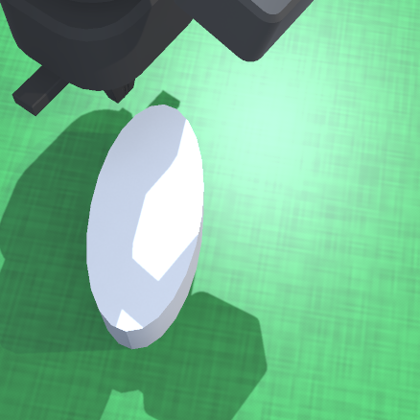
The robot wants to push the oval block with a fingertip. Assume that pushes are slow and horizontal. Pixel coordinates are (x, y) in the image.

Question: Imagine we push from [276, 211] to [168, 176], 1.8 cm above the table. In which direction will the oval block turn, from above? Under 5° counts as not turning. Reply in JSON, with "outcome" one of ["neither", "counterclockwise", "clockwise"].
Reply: {"outcome": "counterclockwise"}

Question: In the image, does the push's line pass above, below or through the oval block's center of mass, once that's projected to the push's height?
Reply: Above it

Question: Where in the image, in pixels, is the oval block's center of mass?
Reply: [148, 223]

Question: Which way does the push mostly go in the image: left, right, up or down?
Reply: left
